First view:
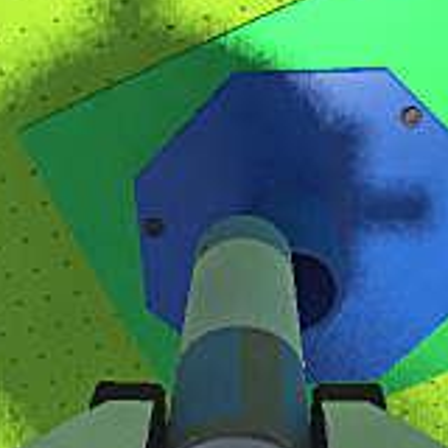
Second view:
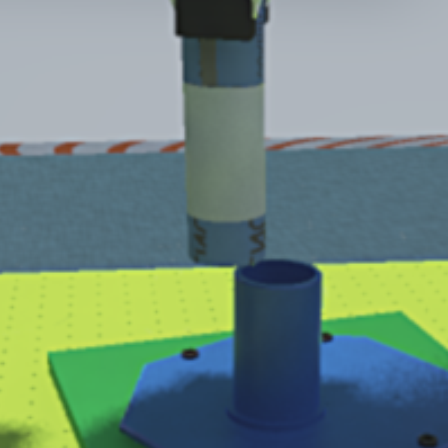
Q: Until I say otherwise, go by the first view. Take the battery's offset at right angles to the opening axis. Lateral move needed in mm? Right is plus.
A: 9.3 mm

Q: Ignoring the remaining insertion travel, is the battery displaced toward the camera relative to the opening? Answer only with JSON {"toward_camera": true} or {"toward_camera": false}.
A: {"toward_camera": true}
